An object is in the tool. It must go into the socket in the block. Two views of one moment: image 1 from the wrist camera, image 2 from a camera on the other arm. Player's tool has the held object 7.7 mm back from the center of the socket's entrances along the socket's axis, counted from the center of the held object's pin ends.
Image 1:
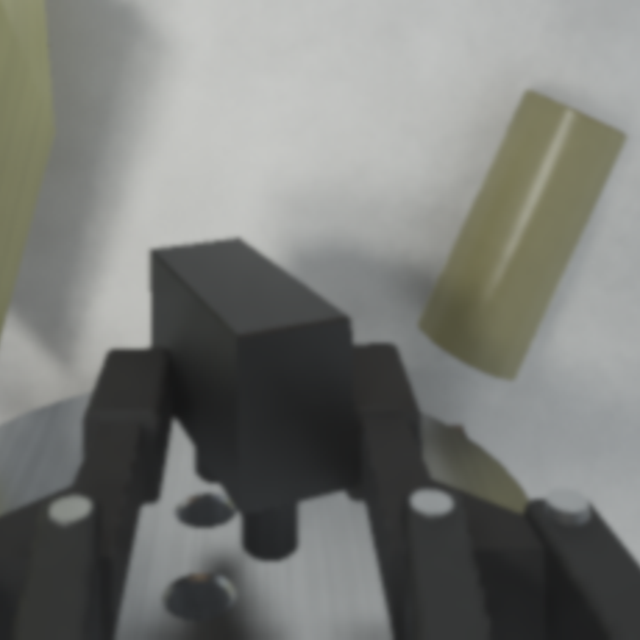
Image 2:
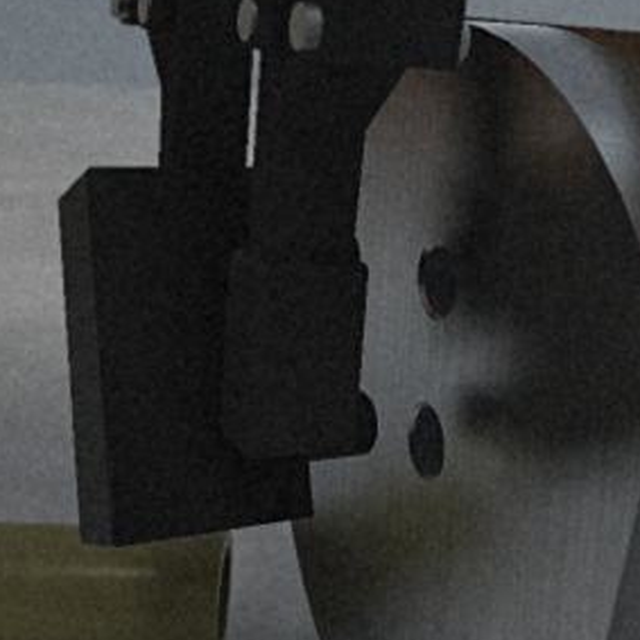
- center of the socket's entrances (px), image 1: (202, 550)
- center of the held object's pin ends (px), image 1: (243, 507)
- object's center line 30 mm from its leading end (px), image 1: (239, 313)
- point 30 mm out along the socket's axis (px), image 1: (198, 358)
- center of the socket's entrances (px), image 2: (430, 362)
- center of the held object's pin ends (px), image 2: (357, 338)
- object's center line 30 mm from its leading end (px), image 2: (129, 356)
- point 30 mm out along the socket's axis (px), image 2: (208, 382)
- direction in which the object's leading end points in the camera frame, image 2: [0.86, -0.02, 0.51]
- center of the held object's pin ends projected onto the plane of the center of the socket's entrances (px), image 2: (409, 334)
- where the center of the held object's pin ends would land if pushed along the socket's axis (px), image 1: (244, 557)
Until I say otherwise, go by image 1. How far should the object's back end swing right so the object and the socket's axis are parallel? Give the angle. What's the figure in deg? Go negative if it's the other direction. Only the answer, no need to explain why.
0
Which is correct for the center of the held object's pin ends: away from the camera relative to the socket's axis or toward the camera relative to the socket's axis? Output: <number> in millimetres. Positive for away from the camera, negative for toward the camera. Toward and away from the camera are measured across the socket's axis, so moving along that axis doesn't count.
-2.2
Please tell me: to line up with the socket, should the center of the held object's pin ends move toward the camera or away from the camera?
away
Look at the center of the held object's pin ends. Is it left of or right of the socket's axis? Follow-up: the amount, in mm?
right, 6.5 mm
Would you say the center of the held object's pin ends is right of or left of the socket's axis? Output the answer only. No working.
right
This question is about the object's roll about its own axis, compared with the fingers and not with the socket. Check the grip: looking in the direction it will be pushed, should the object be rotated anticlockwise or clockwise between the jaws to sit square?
It should be rotated clockwise between the jaws.
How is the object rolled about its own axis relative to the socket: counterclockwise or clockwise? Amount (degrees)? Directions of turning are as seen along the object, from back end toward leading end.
counterclockwise, 21°
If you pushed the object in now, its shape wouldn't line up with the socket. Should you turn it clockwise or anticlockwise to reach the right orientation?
Turn it clockwise.
